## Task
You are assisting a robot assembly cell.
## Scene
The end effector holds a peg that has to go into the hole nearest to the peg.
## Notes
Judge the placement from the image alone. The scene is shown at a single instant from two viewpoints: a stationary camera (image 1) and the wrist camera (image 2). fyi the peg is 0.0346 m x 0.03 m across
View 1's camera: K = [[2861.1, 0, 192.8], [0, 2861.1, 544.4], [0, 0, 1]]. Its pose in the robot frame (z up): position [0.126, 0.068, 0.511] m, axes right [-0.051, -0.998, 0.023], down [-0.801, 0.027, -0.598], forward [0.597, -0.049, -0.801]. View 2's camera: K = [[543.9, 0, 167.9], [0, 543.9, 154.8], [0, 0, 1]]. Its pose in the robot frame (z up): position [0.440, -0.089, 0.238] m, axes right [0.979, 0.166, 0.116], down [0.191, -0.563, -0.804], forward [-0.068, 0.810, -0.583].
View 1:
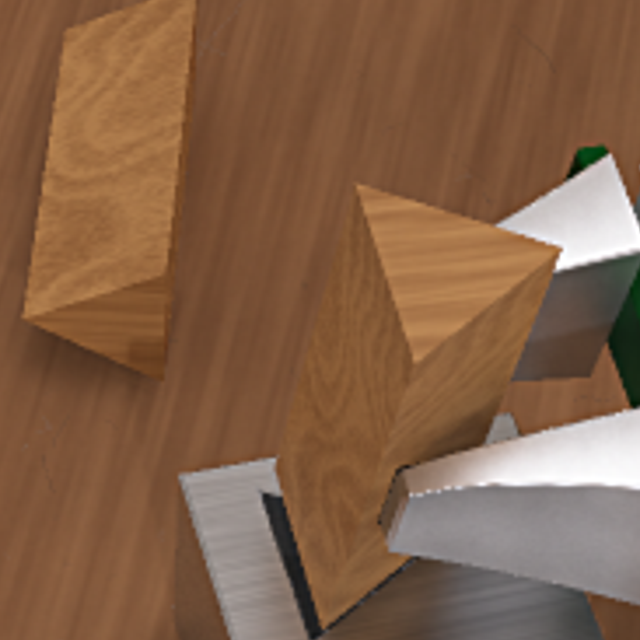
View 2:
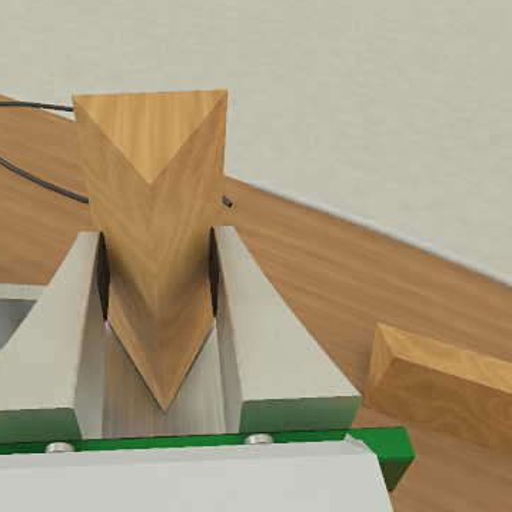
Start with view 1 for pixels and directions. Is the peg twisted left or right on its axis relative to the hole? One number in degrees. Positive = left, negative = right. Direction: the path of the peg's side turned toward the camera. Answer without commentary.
0

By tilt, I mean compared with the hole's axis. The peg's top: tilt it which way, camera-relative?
Away from the camera.

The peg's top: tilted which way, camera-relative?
Toward the camera.

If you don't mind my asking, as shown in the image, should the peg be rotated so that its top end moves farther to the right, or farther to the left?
Its top end should move 7° farther to the left.

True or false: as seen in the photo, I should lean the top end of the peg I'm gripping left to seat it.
True
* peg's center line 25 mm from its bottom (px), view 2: (160, 300)
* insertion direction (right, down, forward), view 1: [-0.02, 0.60, 0.80]
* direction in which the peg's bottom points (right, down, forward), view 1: [-0.12, 0.49, 0.86]
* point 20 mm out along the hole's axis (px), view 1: (346, 486)
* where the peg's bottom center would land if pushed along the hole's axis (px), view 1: (348, 551)
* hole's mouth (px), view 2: (162, 350)
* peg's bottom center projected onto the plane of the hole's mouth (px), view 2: (162, 355)
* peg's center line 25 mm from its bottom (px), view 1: (373, 469)
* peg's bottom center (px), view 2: (163, 348)
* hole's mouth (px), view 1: (339, 552)

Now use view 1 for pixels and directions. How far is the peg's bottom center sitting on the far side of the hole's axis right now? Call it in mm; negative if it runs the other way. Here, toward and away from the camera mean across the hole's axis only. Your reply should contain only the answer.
0.5
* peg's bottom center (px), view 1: (349, 539)
